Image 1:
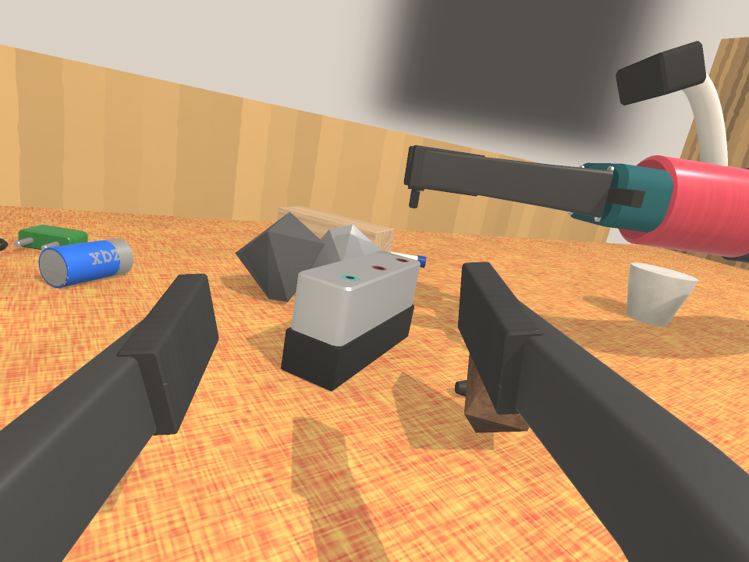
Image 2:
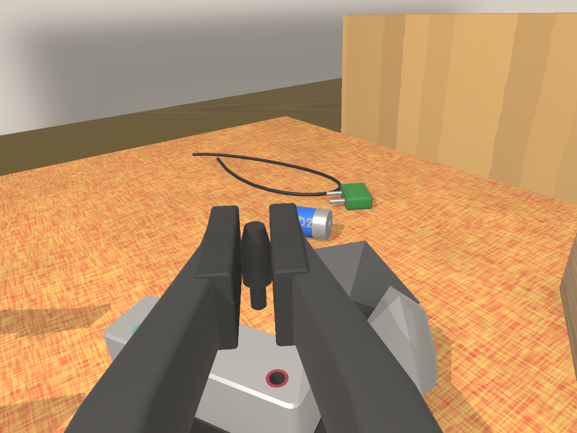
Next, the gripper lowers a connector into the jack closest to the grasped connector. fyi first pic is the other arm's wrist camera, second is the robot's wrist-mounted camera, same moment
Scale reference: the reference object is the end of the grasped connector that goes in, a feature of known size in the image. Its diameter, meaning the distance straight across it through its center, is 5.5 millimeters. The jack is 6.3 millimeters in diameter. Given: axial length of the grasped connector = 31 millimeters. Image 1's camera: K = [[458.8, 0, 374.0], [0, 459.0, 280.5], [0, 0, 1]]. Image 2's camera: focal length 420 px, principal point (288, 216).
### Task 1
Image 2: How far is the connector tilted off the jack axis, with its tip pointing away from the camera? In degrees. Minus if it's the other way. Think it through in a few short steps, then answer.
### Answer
Tip at (258, 306)
30 mm back along its center line: (254, 229)
If it were straight, that would be at (251, 231)
The difference has a component of 1.4 px further from the camera
At about 1.52 px/mm, that's 1.4 / 1.52 = 0.9 mm
Its top leans asin(0.9 / 30) = 2° that way, so its tip points nearer to the camera
=> -2
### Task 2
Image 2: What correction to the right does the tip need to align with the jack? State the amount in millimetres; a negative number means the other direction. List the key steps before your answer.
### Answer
Tip at (258, 306), jack at (277, 378)
Gap along the axis ≈ 34.5 mm
Pushed straight in, it lands at (265, 378)
Its miss has a component of 11.5 px to the left
Scale that way ≈ 2.62 px/mm
Offset = 11.5 / 2.62 = 4.4 mm
=> 4.4
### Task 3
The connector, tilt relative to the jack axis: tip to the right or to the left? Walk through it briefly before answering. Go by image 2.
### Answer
Tip at (258, 306)
30 mm back along its center line: (254, 229)
If it were straight, that would be at (251, 231)
The difference has a component of 2.9 px to the right
At about 3.19 px/mm, that's 2.9 / 3.19 = 0.9 mm
Its top leans asin(0.9 / 30) = 2° that way, so its tip points to the left
=> left
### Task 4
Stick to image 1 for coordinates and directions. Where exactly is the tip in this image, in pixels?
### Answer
(412, 207)
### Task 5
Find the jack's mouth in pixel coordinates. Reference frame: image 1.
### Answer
(402, 260)
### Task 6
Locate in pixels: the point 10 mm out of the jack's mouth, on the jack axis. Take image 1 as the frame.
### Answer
(405, 245)
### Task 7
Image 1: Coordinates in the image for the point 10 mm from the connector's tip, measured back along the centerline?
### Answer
(415, 191)
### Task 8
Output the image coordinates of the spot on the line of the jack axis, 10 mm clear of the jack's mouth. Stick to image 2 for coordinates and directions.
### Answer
(275, 359)
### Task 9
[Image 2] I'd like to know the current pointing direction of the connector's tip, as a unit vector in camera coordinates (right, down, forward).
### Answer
[0.02, 0.91, 0.42]
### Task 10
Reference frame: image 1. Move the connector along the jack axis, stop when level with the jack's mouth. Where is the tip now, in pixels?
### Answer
(402, 261)
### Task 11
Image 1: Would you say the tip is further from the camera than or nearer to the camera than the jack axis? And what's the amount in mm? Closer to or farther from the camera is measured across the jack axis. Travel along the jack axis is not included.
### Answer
nearer, 4.4 mm
